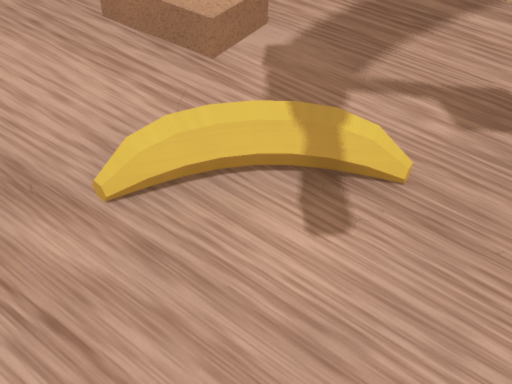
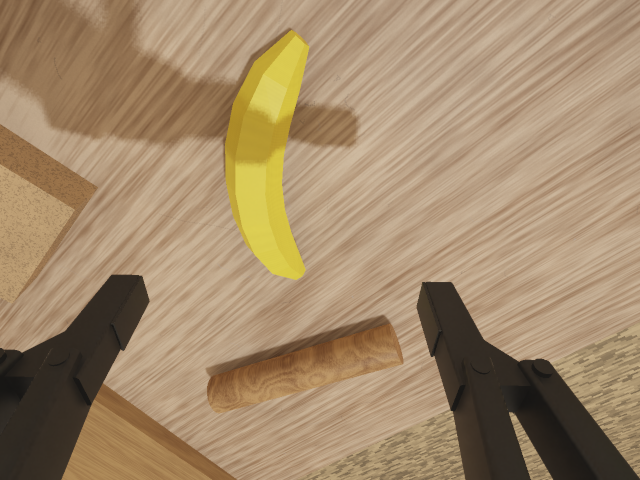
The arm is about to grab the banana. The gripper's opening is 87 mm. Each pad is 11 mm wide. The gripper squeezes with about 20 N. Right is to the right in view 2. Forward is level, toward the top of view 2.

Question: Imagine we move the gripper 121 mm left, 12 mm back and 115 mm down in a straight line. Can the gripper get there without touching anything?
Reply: No
